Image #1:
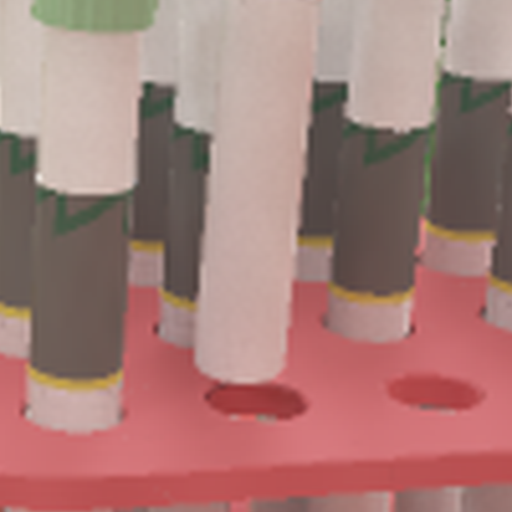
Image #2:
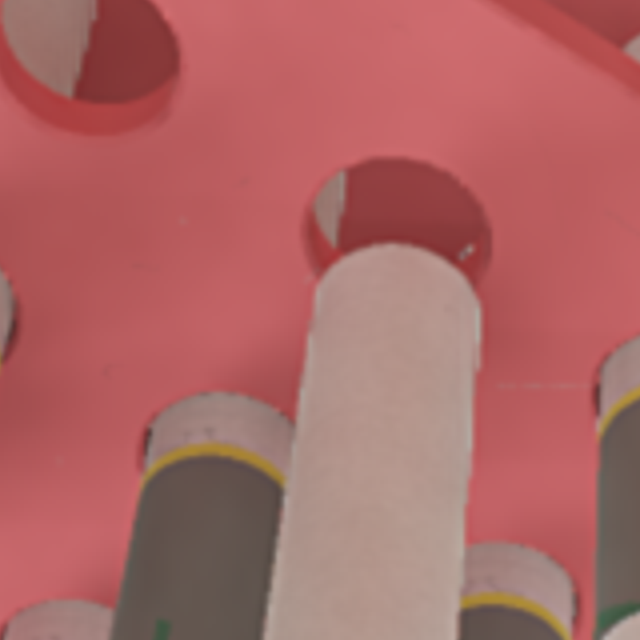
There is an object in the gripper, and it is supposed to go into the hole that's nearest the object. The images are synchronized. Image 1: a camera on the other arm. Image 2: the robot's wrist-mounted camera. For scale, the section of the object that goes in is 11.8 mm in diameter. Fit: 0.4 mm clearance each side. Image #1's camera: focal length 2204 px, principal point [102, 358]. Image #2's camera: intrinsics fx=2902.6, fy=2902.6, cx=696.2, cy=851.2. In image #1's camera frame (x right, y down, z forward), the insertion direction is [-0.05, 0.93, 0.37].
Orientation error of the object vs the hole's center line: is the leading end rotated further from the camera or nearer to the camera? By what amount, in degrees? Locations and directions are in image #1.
Further, 1°
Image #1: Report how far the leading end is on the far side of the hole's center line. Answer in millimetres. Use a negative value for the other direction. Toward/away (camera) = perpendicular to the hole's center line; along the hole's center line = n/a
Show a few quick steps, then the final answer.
Image #1: leading end at [238, 367], hole at [257, 400]
Image #2: leading end at [397, 309], hole at [396, 239]
Let g be the gap along the axis, d the offset away from image #1's camera, and s the offset to the right in image #1
s ≈ -2.9 mm
In image #1 it looks 4.0 mm out along the axis: 0.92 g + 0.38 d = 4.0
In image #2 it looks 0.6 mm across the axis (right is positive): -0.72 d - 0.69 s = 0.6
Solving: g = 3.5 mm, d = 1.9 mm
So: 1.9
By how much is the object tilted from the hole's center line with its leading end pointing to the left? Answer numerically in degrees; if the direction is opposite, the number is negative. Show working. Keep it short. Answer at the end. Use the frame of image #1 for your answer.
Leading end at [238, 367]
30 mm back along its center line: [258, 143]
If it were straight, that would be at [256, 143]
The difference has a component of 2.3 px to the right
At about 8.1 px/mm, that's 2.3 / 8.1 = 0.3 mm
Its back end leans asin(0.3 / 30) = 1° that way, so its leading end points to the left
So: 1
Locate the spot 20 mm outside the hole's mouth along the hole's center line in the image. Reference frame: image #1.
[270, 253]
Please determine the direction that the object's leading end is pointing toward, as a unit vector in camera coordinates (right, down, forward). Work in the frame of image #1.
[-0.06, 0.92, 0.38]
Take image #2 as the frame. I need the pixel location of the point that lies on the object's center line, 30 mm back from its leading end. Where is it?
[367, 578]
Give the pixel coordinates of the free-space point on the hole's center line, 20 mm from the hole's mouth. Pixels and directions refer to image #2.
[377, 409]
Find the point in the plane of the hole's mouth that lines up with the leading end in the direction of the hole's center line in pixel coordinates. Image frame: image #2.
[400, 280]
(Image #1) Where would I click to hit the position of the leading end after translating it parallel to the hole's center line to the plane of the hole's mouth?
[235, 392]
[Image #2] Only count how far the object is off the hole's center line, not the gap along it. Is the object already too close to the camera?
No
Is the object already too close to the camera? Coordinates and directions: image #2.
No
